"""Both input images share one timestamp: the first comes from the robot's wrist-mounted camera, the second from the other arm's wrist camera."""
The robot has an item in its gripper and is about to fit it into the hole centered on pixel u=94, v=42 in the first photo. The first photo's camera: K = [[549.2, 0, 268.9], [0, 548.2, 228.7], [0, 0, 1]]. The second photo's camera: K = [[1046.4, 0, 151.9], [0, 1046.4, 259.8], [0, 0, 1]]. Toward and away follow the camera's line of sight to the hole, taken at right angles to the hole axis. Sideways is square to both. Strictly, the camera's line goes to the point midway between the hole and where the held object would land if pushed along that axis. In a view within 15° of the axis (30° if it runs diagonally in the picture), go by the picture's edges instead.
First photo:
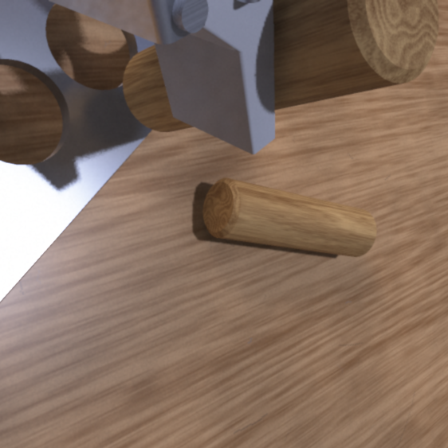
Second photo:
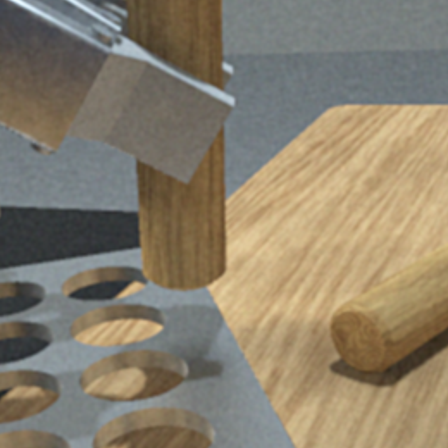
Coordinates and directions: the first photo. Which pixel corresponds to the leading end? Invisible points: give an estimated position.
(158, 91)
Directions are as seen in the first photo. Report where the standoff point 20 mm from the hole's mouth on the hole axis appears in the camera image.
(132, 13)
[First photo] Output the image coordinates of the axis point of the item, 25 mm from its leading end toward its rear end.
(214, 72)
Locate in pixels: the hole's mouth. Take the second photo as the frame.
(118, 324)
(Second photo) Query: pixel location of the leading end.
(184, 273)
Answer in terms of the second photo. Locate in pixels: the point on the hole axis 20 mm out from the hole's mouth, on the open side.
(108, 248)
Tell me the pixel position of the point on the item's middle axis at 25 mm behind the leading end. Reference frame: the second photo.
(181, 178)
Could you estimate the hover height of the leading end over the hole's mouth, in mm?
12
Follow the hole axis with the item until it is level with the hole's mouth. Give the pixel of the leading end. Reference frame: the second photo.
(189, 317)
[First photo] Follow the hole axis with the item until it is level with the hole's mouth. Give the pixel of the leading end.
(135, 102)
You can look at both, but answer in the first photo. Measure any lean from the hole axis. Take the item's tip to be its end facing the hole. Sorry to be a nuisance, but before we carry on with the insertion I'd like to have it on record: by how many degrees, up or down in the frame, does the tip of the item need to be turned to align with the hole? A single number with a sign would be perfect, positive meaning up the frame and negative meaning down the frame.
-3°
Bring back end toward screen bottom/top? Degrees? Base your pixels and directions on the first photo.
Toward screen top, 3°
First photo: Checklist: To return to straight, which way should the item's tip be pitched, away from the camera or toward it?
The tip should be pitched 6° toward the camera.
